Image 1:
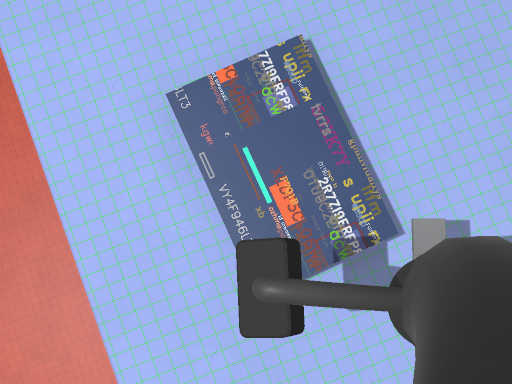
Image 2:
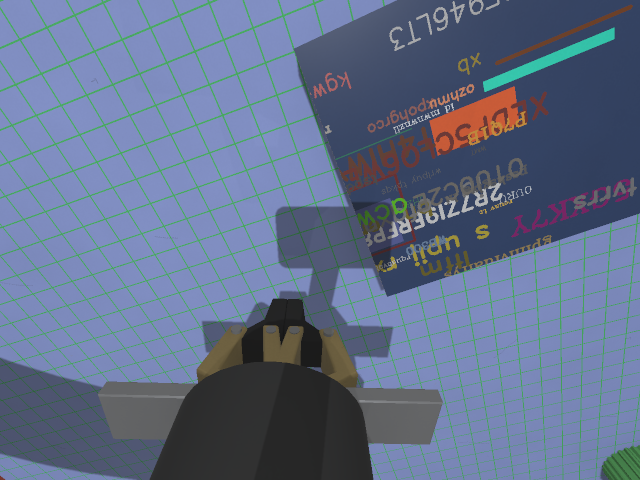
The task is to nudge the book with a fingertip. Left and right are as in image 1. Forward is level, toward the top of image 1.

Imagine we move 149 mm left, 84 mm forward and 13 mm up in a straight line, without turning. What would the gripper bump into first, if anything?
Nothing
